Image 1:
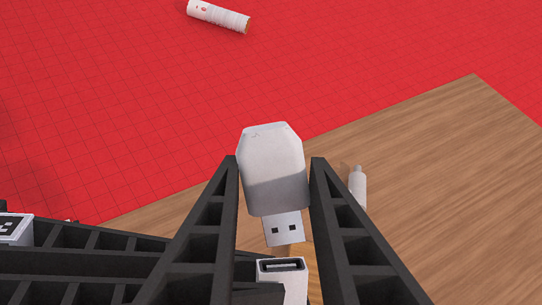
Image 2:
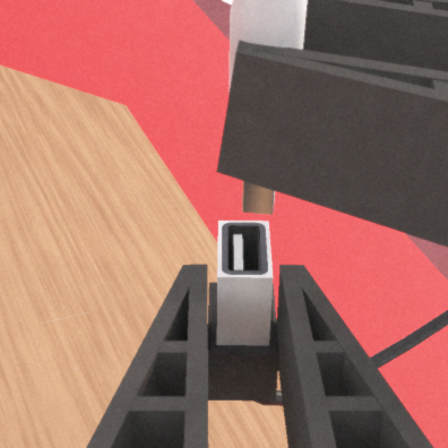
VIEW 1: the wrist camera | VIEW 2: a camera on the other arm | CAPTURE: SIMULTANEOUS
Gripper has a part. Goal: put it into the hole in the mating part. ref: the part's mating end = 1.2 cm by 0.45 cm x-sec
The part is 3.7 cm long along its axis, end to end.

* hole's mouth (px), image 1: (281, 265)
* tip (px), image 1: (286, 240)
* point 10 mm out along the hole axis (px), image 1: (282, 237)
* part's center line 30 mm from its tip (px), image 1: (269, 151)
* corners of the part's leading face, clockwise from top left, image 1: (266, 240), (304, 233), (306, 241), (267, 248)
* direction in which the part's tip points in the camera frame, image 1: [0.17, 0.92, 0.36]
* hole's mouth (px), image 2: (244, 247)
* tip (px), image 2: (260, 187)
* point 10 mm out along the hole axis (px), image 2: (246, 190)
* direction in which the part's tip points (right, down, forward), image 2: [0.01, 0.68, 0.74]
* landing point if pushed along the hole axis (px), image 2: (258, 245)
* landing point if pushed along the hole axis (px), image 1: (285, 268)
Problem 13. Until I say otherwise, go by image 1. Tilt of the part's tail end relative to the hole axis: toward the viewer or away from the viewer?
toward
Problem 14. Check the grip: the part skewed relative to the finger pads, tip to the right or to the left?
right
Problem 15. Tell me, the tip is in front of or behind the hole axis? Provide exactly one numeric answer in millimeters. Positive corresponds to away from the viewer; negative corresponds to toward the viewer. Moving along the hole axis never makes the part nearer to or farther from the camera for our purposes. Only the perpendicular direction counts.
-2.0
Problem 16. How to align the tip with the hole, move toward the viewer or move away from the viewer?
away
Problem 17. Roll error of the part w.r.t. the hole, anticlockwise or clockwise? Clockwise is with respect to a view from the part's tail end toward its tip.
clockwise
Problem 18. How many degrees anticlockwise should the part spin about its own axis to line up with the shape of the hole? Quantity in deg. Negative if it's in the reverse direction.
6
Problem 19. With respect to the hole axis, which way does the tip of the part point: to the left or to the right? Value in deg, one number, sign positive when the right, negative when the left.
11
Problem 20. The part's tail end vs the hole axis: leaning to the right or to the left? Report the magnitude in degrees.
left, 11 degrees
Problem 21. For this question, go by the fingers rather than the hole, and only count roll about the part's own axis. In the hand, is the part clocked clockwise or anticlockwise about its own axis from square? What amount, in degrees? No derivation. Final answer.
0 degrees
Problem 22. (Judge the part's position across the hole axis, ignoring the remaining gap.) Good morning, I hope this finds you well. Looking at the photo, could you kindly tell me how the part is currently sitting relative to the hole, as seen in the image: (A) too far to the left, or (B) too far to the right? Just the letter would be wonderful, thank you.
B
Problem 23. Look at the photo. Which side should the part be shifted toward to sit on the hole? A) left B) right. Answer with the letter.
A
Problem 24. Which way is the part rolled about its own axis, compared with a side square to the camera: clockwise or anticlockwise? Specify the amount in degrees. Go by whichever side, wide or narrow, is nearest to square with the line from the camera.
clockwise, 3 degrees
